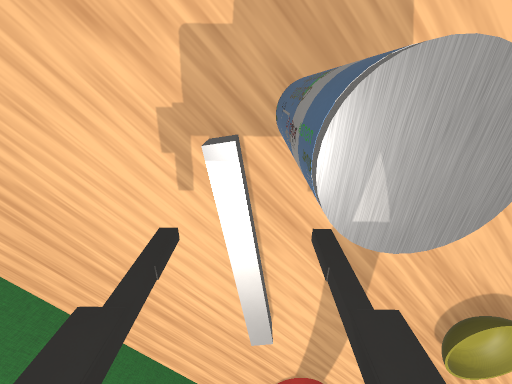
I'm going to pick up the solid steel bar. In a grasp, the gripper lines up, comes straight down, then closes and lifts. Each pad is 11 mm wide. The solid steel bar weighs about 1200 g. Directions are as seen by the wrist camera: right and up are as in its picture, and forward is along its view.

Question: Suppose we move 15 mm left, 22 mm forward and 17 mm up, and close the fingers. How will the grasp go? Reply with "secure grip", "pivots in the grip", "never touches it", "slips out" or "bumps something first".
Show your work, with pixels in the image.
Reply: Open fingertips: [170, 208] and [287, 209]
Their height above the table: 17 mm
Way in: clear.
The fingers overlap it by 10 mm from their tips.
Width at the pads: 26 mm
Once gripped, the pads press on it about 10° from head-on.
Weight: about 1200 g
Center of mass: [245, 257], 55 mm horizontally from the middle of where it's gripped
That's more twist than the pads can resist.
Answer: pivots in the grip

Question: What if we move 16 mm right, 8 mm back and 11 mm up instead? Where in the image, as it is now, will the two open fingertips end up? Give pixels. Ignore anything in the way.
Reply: [197, 219] and [336, 220]

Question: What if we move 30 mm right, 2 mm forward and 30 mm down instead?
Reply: [218, 271] and [349, 272]

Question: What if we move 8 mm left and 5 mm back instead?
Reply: [165, 234] and [302, 235]

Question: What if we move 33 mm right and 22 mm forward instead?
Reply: [225, 228] and [343, 229]
